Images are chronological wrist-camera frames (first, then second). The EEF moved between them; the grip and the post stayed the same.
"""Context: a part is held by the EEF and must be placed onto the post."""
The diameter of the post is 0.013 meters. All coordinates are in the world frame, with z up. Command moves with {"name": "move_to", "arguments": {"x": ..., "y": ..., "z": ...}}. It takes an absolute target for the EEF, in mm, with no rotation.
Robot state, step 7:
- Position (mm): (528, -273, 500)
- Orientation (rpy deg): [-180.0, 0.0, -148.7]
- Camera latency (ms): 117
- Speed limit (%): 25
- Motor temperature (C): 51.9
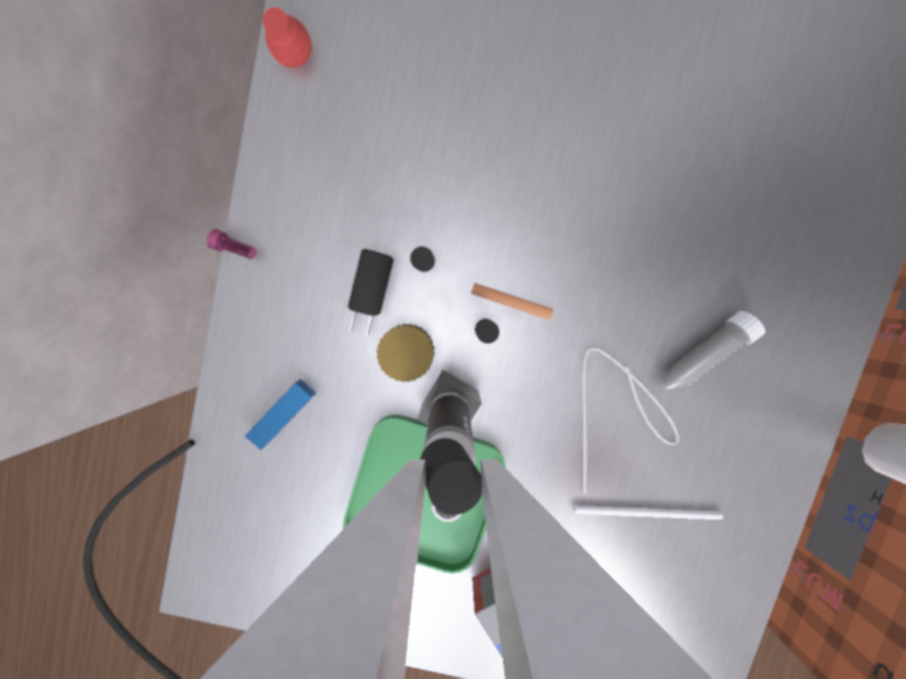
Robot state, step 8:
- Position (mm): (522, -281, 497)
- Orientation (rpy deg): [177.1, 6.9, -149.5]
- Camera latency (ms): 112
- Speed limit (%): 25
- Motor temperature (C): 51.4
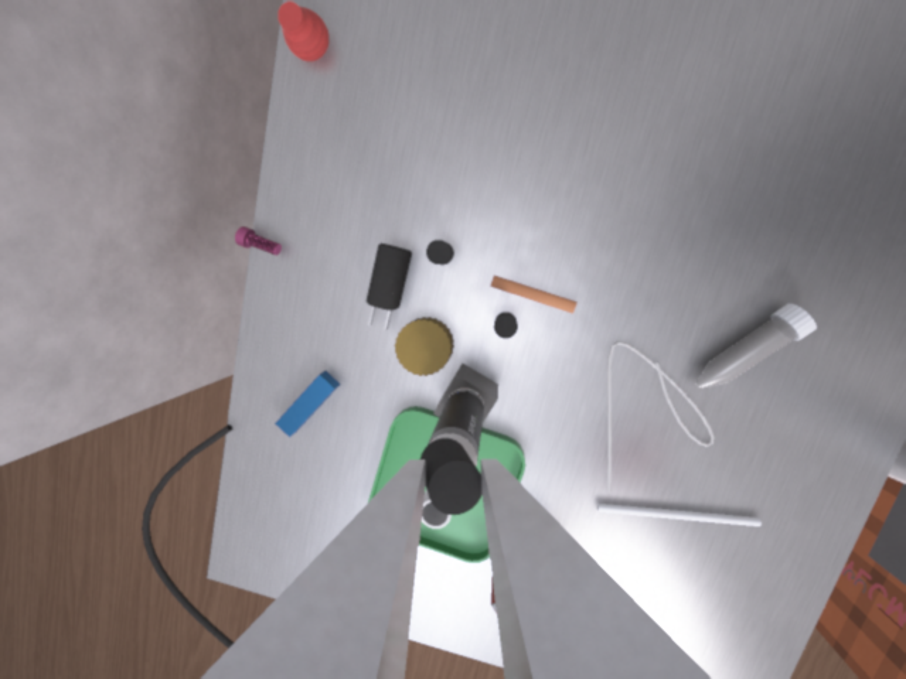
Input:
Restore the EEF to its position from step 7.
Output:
{"name": "move_to", "arguments": {"x": 528, "y": -273, "z": 500}}

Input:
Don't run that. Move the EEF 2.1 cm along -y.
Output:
{"name": "move_to", "arguments": {"x": 522, "y": -302, "z": 497}}
